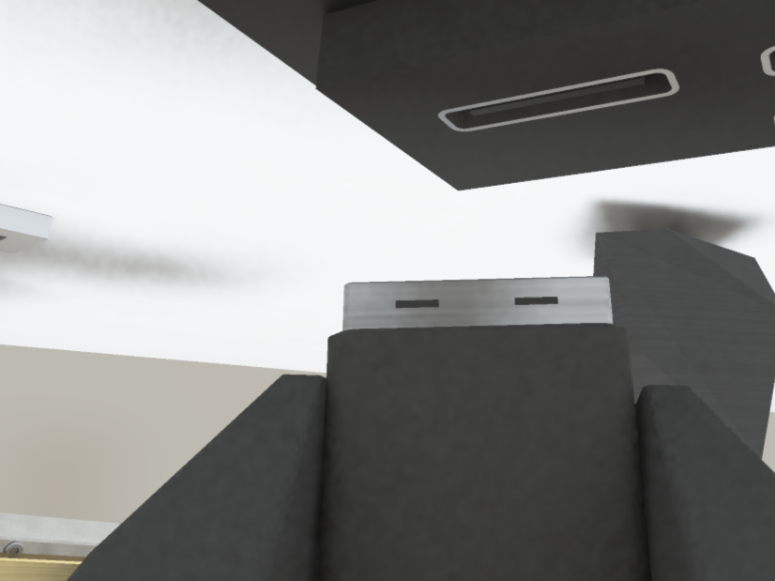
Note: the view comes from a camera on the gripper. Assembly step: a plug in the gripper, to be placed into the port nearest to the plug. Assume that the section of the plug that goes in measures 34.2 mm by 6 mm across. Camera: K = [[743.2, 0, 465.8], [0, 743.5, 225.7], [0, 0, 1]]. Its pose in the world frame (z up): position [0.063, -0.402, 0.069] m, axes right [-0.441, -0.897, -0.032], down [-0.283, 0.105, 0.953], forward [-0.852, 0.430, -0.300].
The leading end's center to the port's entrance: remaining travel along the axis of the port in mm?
29.6 mm
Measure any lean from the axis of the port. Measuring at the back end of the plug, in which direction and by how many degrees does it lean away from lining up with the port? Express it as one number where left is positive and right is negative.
-3°
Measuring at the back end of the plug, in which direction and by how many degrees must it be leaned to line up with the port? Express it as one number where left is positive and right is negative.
+3°
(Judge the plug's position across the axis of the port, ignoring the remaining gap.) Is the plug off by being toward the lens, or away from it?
Toward the lens, 6.3 mm.
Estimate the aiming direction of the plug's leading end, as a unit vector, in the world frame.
[0.00, 0.06, -1.00]
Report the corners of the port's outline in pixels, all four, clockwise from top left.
[441, 113], [664, 70], [673, 91], [459, 129]
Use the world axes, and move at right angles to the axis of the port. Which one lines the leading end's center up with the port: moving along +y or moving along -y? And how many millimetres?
7.2 mm -y
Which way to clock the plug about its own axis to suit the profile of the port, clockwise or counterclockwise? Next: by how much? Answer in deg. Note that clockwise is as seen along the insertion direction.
25° counterclockwise
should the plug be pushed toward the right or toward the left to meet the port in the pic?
toward the right
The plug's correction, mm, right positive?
10.4 mm
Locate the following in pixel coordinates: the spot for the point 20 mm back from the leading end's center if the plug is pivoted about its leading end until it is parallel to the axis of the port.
[471, 442]
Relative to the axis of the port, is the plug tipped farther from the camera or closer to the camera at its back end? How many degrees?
1° closer
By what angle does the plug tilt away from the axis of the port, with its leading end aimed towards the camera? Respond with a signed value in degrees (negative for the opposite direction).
-1
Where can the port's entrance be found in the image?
[552, 102]
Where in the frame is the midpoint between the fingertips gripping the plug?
[483, 398]
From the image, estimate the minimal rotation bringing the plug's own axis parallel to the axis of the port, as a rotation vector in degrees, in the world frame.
[-4, 0, 0]
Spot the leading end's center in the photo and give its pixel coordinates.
[476, 284]
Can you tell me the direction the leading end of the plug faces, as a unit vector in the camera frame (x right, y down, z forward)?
[-0.02, -0.94, 0.33]
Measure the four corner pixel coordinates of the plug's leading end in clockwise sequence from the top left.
[342, 282], [610, 275], [602, 286], [349, 293]
